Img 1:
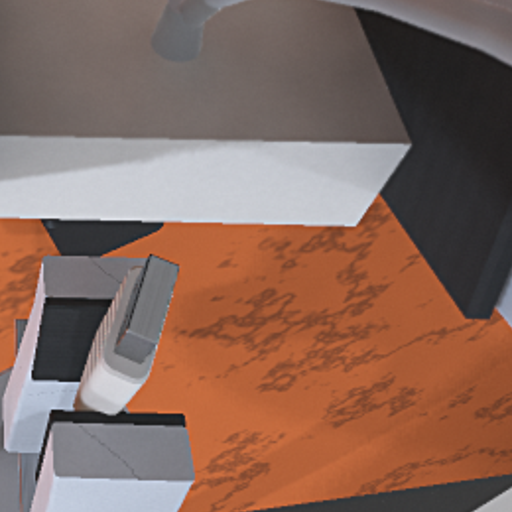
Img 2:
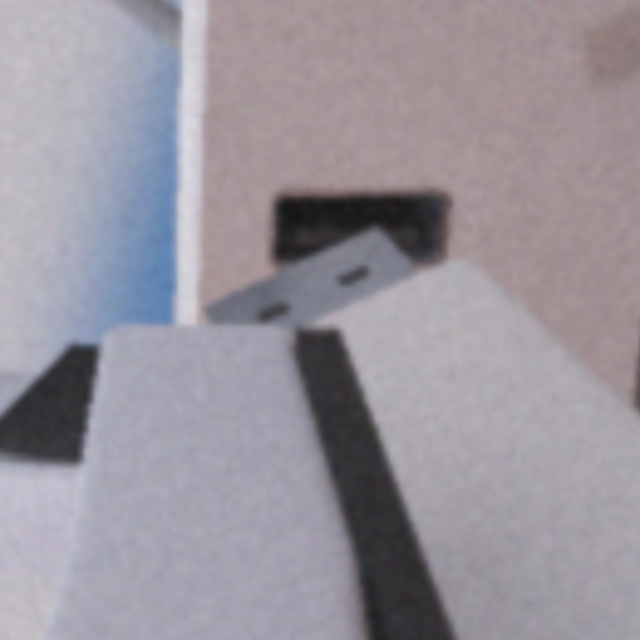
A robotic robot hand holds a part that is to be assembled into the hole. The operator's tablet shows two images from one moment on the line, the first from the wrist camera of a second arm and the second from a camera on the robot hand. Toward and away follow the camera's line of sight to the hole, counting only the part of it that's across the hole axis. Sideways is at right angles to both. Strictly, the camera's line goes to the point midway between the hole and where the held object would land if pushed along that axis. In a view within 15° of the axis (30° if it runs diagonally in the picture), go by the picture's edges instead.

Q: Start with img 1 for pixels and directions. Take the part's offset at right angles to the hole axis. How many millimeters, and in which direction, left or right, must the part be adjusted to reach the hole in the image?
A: 7.0 mm, left
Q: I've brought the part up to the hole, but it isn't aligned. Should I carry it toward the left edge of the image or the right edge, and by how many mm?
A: The left edge, 7.0 mm
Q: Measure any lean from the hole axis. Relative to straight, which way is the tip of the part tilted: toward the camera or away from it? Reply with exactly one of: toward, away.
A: toward
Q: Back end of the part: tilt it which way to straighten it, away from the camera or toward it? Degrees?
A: Toward the camera, 8°
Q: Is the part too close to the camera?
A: Yes.
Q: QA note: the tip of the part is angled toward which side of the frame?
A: Right
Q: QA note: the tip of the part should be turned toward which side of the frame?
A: Left
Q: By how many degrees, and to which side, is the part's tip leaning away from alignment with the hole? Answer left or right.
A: 3 degrees, right
